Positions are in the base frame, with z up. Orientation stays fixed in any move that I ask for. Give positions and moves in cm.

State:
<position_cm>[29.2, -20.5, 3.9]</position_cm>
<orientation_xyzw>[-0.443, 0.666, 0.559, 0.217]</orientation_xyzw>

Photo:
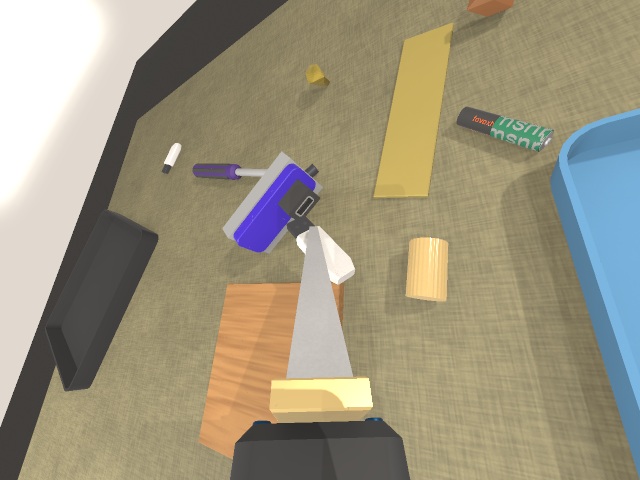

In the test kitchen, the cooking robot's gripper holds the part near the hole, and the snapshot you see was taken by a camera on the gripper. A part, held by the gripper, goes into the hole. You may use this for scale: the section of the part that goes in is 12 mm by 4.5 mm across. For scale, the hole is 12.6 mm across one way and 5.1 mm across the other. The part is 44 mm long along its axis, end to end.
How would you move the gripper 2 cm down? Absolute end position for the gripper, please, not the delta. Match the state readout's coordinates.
[29.2, -20.5, 1.9]
